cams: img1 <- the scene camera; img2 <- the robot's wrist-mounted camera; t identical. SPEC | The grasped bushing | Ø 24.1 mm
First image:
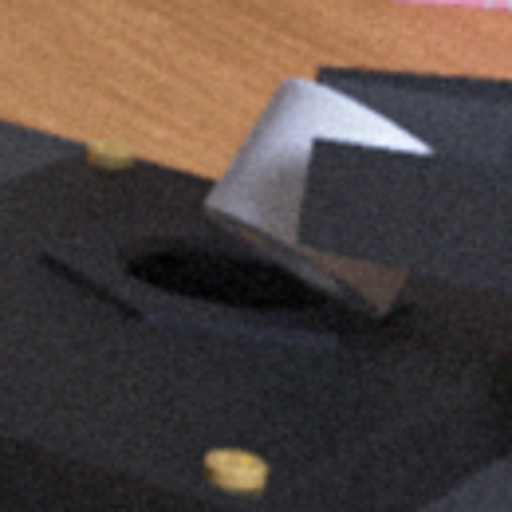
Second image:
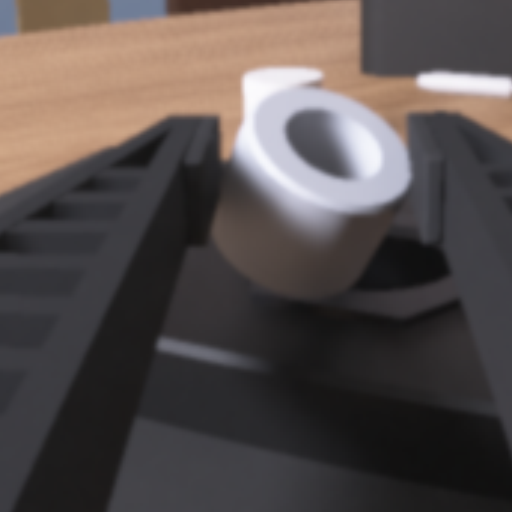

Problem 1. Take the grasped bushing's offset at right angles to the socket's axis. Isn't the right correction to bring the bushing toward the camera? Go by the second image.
No

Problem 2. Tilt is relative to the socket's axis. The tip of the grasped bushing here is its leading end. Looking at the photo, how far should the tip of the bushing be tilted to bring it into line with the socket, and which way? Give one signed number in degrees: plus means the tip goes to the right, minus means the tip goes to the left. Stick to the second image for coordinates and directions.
22°

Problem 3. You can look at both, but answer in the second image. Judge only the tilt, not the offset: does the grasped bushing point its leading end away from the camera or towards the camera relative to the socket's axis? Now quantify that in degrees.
away, 24°

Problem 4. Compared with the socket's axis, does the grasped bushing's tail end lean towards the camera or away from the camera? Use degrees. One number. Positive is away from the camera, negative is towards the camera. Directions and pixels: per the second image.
-24

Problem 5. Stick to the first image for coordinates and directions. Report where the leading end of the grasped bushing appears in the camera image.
(292, 261)

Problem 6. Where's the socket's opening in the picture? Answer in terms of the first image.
(228, 272)

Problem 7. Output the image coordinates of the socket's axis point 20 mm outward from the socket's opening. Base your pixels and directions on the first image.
(254, 112)

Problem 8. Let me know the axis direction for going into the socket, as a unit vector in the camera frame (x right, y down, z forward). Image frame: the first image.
[-0.12, 0.96, 0.26]

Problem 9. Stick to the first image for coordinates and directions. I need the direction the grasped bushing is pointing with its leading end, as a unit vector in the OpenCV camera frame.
[-0.54, 0.84, -0.07]

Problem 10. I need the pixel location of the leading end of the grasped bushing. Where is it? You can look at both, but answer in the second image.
(288, 232)

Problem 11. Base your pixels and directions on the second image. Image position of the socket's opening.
(374, 254)

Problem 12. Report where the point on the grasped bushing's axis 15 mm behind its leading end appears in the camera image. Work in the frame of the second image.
(325, 158)

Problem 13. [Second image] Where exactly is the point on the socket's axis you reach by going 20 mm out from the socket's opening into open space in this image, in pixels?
(375, 129)

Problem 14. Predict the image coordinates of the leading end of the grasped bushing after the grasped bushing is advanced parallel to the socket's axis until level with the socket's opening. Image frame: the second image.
(289, 273)

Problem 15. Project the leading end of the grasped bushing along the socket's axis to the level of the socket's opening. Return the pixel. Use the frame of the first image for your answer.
(283, 314)
